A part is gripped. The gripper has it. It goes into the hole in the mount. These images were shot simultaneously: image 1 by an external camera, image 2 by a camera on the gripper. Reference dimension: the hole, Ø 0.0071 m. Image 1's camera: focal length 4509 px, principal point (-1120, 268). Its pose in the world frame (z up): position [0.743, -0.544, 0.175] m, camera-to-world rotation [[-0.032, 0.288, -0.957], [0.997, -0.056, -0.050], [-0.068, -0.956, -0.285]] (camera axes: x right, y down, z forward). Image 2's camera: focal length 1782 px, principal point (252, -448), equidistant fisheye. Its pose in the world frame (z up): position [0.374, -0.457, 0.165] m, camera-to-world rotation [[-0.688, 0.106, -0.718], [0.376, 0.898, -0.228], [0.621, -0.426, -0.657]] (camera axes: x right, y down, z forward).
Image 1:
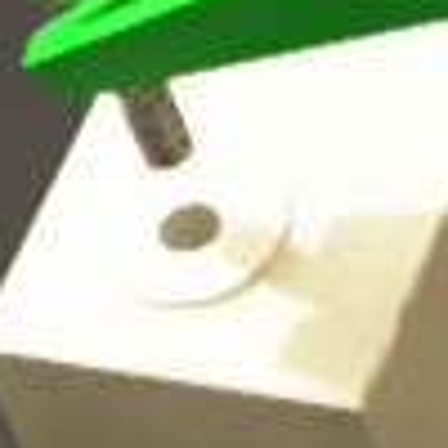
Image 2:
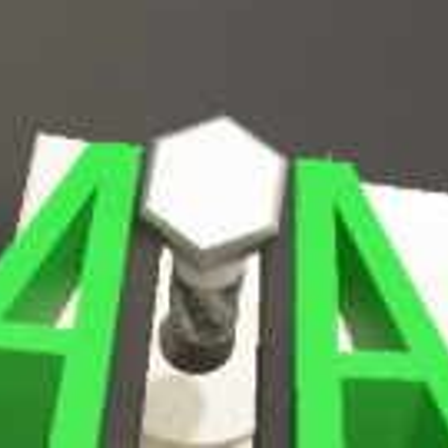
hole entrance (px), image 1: (189, 227)
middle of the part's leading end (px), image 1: (167, 152)
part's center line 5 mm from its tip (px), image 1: (154, 122)
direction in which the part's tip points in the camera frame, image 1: [0.45, 0.61, 0.65]
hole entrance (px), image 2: (196, 338)
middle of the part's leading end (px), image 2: (205, 312)
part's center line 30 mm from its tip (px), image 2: (212, 198)
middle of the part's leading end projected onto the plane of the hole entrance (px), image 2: (202, 345)
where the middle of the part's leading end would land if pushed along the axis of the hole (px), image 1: (196, 224)

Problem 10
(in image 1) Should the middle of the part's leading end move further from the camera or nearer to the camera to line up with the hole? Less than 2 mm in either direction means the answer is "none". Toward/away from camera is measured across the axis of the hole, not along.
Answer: none

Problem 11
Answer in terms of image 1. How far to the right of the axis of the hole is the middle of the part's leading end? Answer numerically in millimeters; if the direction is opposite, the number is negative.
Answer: +0.8

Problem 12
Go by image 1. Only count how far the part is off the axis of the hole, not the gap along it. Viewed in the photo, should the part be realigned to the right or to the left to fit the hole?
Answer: Left

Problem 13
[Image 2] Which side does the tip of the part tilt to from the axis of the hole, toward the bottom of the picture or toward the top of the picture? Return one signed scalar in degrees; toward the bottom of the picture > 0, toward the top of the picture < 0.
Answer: +1
